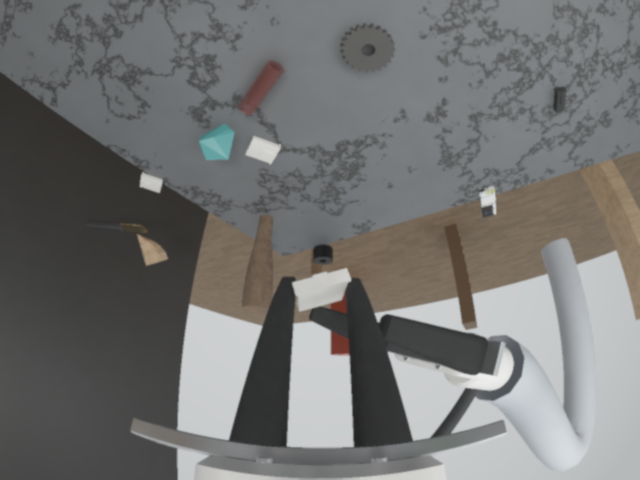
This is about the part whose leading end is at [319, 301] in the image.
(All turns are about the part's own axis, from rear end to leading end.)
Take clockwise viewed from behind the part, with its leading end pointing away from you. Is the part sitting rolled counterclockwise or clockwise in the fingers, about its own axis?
counterclockwise
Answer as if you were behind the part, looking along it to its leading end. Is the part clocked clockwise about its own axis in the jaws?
no
